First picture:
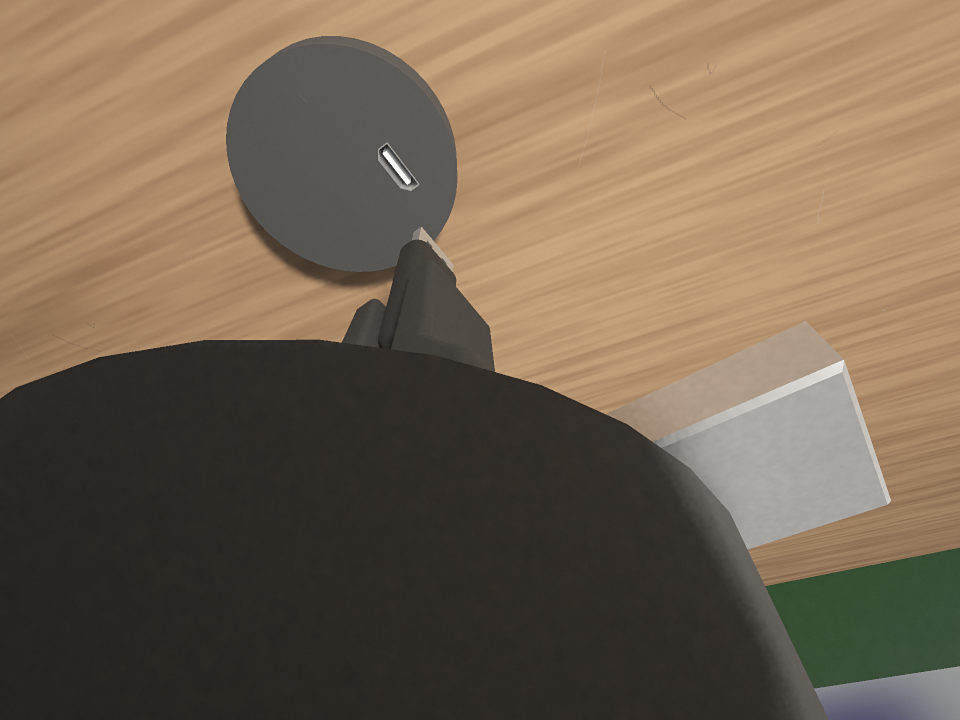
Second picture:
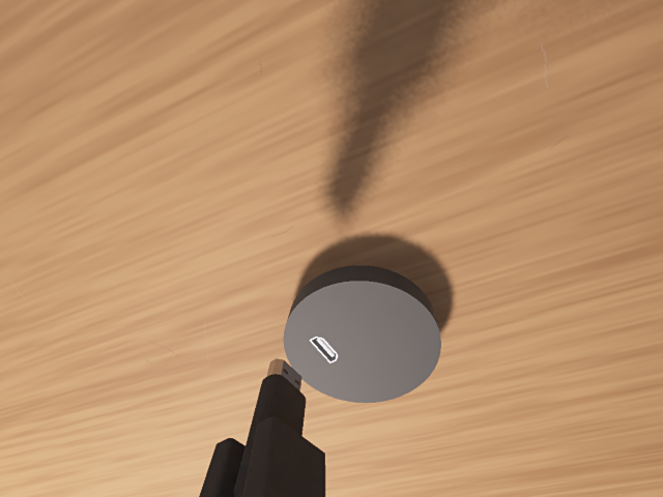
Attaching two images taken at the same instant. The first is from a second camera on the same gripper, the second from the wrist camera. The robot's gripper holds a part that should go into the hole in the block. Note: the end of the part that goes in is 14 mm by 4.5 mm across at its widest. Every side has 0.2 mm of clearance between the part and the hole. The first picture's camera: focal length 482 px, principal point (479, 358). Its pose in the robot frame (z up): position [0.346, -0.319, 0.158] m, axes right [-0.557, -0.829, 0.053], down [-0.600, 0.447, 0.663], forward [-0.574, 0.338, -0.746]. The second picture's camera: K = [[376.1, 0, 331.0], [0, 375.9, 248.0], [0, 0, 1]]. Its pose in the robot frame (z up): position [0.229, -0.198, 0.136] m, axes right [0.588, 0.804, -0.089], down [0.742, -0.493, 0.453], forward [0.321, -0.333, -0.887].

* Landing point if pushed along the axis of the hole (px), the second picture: (299, 324)

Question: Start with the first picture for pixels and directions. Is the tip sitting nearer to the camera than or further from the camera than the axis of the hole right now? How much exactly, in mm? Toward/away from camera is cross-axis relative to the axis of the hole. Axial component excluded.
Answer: Further, 10.6 mm

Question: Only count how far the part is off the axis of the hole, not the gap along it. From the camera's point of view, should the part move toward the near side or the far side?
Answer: Toward the near side.
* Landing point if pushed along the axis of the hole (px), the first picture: (433, 209)

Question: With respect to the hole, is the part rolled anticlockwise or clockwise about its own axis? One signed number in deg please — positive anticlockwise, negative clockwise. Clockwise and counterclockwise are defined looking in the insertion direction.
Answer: 2

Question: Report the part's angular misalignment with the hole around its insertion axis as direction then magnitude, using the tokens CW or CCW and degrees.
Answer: CCW 2
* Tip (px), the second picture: (288, 370)
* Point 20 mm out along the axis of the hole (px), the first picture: (391, 197)
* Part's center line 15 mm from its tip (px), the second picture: (281, 405)
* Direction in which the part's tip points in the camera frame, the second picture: [0.03, -0.46, 0.89]
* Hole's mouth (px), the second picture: (325, 349)

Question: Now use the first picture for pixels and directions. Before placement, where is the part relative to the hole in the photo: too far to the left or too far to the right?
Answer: It's too far to the right.

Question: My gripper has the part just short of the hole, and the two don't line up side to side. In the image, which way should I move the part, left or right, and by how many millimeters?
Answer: Left, 12.3 mm
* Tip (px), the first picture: (431, 249)
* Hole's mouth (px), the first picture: (396, 169)
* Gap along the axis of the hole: 25.7 mm

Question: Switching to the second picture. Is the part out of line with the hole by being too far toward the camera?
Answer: Yes
